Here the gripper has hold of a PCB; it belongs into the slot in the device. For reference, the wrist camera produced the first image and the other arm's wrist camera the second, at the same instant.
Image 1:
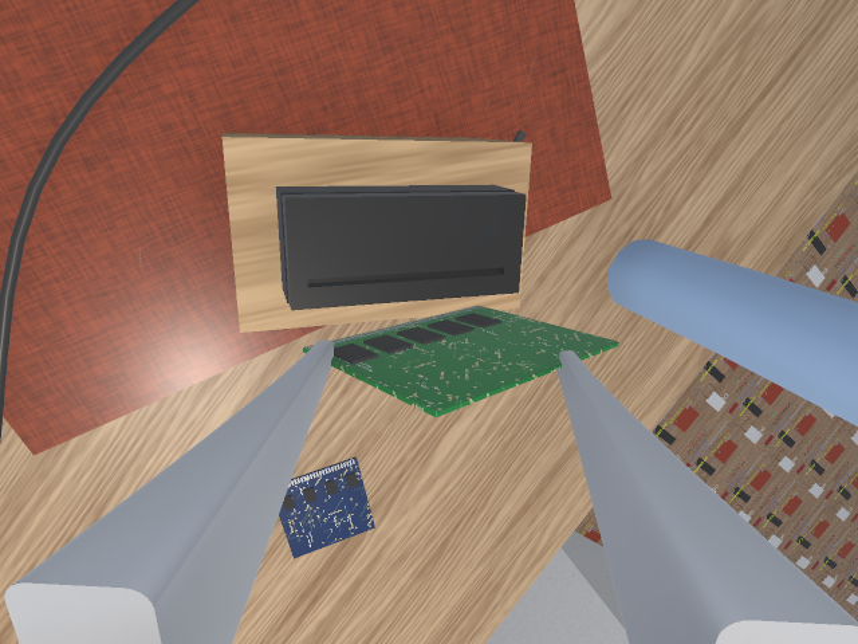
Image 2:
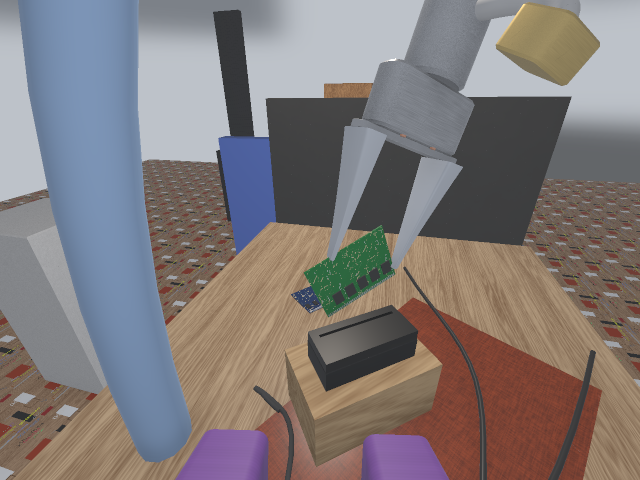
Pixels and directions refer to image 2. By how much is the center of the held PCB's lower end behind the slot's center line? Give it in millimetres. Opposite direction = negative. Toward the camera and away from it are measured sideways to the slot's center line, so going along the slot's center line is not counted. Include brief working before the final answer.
Image 2: leading end at (362,295), slot at (357,323)
Image 1: leading end at (401,325), slot at (411,277)
Let g be the gap along the axis, d the offset away from image 2's camera, and s the offset to the right in image 2
s ≈ 2.7 mm
In image 2 it looks 28.0 mm out along the axis: 0.74 g + 0.67 d = 28.0
In image 1 it looks 16.4 mm across the axis (down is positive): 0.99 d + 0.16 s = 16.4
Solving: g = 23.2 mm, d = 16.1 mm
Answer: +16.1

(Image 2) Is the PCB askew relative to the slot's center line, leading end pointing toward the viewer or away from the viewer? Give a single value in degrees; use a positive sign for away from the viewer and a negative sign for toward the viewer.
+15

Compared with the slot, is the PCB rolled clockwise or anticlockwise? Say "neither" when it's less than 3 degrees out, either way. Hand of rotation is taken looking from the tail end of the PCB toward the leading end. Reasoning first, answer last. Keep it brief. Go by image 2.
Across its leading end, its midline runs from (329,316) to (393,275)
Matched to the slot, that would run from (329,316) to (393,275)
So it's rolled about 0°
Answer: neither

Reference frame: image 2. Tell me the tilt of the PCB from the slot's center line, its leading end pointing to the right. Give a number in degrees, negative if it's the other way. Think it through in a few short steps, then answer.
Leading end at (362,295)
50 mm back along its center line: (348,261)
If it were straight, that would be at (365,252)
The difference has a component of 15.6 px to the left
At about 1.09 px/mm, that's 15.6 / 1.09 = 14.3 mm
Its tail end leans asin(14.3 / 50) = 17° that way, so its leading end points to the right
Answer: +17

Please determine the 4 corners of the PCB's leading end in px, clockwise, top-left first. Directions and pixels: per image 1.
(307,346), (475,305), (474,309), (307,350)

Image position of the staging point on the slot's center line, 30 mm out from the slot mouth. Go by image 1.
(435,297)

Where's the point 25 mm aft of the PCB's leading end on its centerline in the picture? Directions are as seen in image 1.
(446,341)

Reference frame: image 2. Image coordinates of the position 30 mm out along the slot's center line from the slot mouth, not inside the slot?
(359,299)

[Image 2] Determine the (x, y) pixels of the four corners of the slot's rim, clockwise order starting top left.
(319,335), (391,311), (393,313), (320,337)

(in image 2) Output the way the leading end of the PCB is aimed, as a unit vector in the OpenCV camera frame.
[0.33, 0.73, 0.60]

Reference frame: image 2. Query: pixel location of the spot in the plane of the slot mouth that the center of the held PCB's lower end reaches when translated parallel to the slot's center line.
(361,313)

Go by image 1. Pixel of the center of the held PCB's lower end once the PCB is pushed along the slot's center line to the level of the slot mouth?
(385,307)
